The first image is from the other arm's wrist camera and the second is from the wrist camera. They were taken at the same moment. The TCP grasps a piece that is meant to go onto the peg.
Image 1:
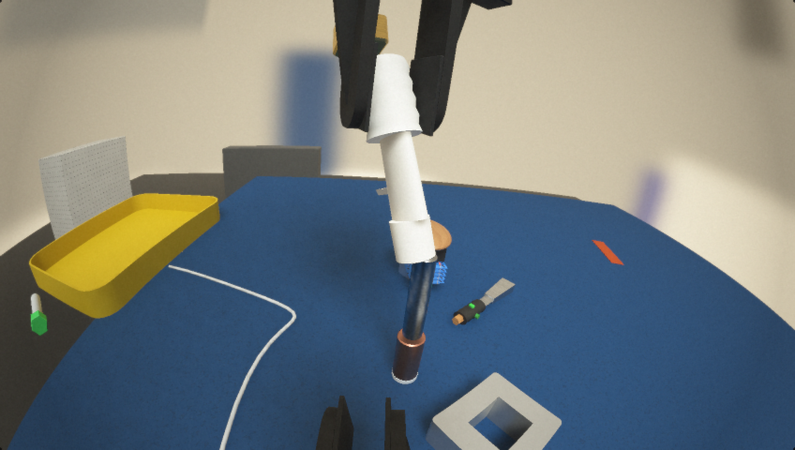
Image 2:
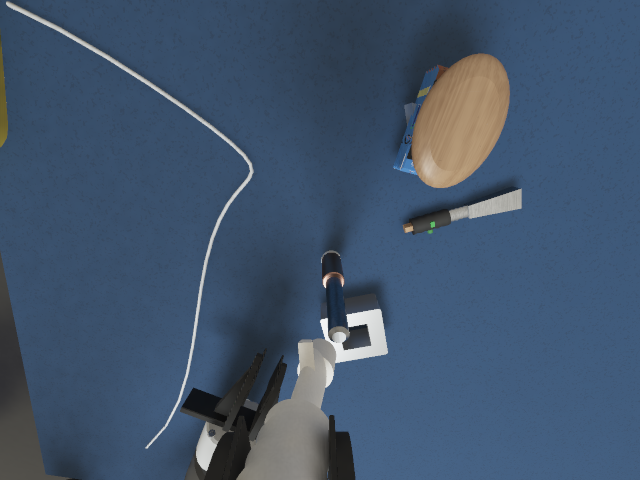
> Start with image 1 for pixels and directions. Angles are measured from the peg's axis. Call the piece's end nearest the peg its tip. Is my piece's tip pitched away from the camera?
No.
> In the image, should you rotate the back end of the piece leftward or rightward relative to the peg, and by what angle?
Rightward, 18°
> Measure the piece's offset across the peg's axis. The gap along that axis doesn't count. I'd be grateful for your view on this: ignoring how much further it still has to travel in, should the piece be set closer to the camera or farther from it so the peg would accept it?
farther
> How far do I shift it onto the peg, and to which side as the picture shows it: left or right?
3.6 mm to the right
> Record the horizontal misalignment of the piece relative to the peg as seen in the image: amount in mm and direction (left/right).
3.6 mm left
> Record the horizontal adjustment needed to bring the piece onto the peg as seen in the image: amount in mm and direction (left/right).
3.6 mm right
